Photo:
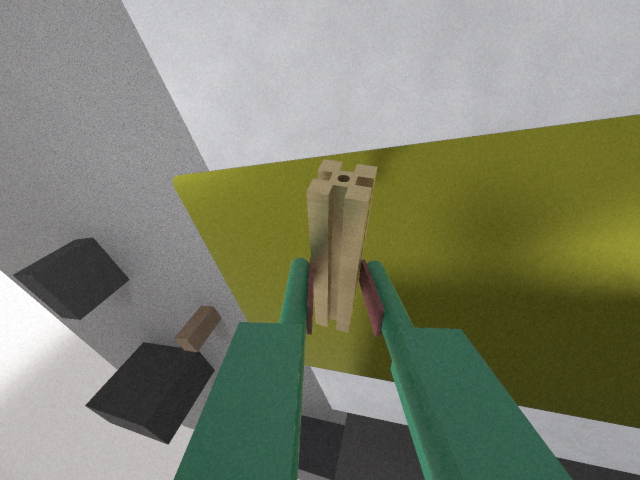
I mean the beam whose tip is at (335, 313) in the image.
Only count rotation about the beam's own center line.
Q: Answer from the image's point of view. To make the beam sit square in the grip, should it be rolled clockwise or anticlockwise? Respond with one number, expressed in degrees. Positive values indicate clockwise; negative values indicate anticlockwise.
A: -16
